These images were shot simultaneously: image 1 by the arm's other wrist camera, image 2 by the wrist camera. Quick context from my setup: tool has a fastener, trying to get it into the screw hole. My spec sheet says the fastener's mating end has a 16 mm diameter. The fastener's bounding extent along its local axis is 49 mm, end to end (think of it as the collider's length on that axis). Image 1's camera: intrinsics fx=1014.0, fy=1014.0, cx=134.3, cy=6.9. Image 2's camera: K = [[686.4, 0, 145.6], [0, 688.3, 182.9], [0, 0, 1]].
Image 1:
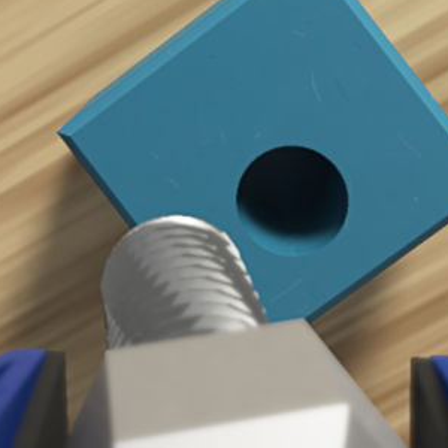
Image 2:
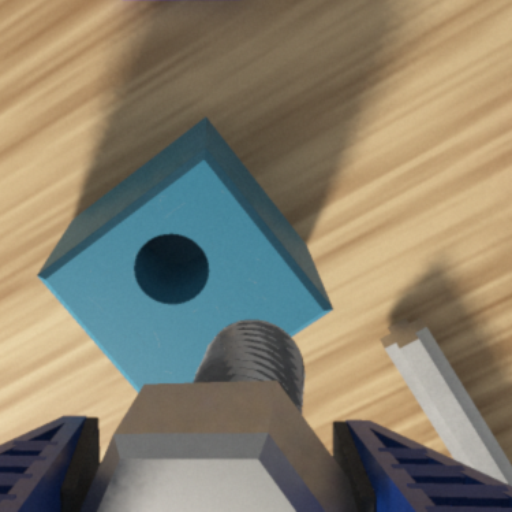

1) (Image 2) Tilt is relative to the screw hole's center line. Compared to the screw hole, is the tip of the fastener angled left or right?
Right.

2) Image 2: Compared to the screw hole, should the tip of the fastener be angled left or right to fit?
Left.

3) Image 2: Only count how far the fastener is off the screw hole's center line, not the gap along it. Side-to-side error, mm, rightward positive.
15.4 mm

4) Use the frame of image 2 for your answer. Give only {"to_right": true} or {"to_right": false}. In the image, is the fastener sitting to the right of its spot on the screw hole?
{"to_right": true}

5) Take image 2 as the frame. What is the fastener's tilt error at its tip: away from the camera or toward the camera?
The tip is off by 7° away from the camera.

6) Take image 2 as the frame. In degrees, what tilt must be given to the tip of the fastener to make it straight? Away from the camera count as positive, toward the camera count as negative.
-7°
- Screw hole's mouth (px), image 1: (292, 200)
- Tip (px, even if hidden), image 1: (172, 281)
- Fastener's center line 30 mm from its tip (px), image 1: (213, 440)
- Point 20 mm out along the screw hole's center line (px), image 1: (301, 236)
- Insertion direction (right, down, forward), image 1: [0.09, -0.04, 0.99]
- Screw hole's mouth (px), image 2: (171, 269)
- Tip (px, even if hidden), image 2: (254, 365)
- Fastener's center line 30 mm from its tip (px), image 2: (230, 462)
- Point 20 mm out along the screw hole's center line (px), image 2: (166, 308)
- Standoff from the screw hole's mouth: 4.04 cm
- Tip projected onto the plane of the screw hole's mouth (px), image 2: (242, 271)
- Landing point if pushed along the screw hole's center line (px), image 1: (187, 197)

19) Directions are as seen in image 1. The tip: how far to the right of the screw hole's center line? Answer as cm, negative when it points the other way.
-1.54

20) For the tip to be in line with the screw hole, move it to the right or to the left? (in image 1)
Right

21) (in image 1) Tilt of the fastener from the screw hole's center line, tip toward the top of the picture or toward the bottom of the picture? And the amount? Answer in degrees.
Up, 7°

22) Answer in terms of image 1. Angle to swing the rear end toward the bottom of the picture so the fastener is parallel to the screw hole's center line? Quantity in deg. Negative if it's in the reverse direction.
-7
